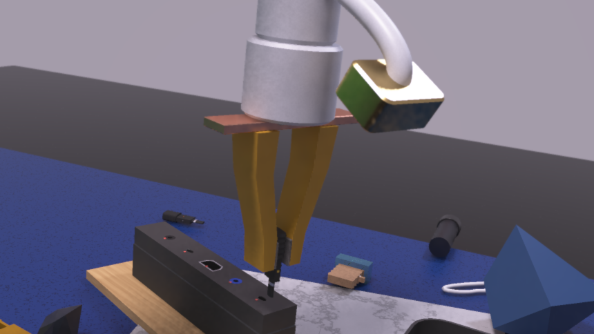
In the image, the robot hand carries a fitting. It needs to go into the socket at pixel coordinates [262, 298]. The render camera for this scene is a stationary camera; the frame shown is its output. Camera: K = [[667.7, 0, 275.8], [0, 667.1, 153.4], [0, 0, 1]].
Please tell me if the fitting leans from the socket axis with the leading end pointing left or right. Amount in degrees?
0°
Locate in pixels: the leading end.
(270, 295)
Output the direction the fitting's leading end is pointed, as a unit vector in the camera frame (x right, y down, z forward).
[-0.09, 0.96, 0.27]
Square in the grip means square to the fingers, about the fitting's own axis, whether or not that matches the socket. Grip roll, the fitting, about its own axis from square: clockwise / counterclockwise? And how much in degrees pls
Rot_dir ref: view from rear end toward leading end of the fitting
Can't tell exactly from this view: somewhere between 31° clockwise and 16° counterclockwise. I'd look again from closer, or from another side.
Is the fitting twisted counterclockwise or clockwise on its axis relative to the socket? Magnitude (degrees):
Can't tell exactly from this view: probably between 31° clockwise and 15° counterclockwise. A closer look or another angle would help.
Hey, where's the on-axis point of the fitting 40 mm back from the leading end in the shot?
(275, 242)
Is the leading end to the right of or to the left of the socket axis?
Right
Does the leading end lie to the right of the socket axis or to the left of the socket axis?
Right
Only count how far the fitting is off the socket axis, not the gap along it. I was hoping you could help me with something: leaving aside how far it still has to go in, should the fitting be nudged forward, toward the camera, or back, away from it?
back
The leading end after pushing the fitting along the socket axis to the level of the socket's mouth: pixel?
(268, 308)
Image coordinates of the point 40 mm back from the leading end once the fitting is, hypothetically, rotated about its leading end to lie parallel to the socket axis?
(275, 242)
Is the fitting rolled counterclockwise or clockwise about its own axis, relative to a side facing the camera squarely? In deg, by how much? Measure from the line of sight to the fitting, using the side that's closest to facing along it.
Unclear from this view: somewhere between 17° counterclockwise and 63° counterclockwise. A closer look or another angle would help.
